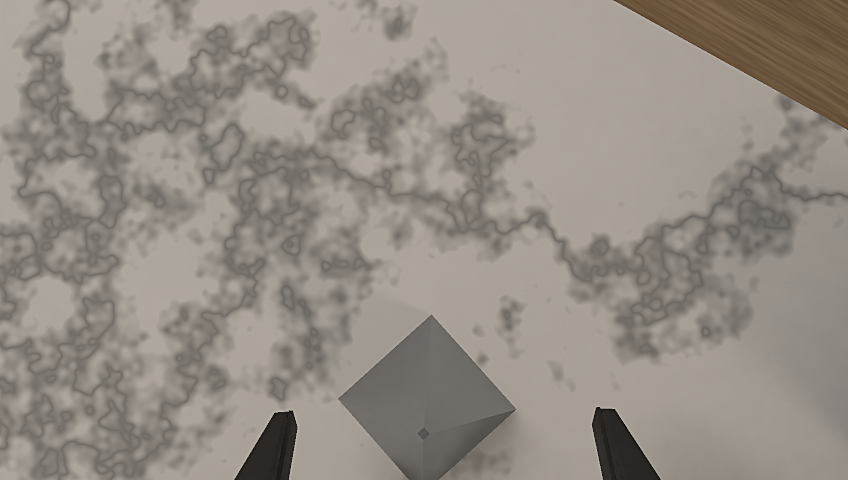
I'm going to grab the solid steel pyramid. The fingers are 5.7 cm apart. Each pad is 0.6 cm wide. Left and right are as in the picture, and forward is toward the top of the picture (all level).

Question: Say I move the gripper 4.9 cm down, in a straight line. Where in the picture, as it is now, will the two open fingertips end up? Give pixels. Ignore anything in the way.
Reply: [335, 378] and [551, 375]

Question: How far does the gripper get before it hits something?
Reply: About 3.0 cm
